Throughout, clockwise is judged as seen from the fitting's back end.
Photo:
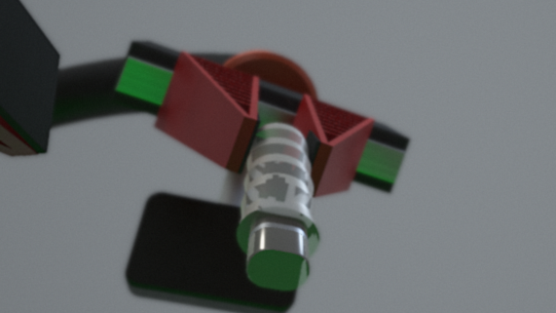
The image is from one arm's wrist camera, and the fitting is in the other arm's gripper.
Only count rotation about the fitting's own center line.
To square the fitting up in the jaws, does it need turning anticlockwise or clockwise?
Anticlockwise
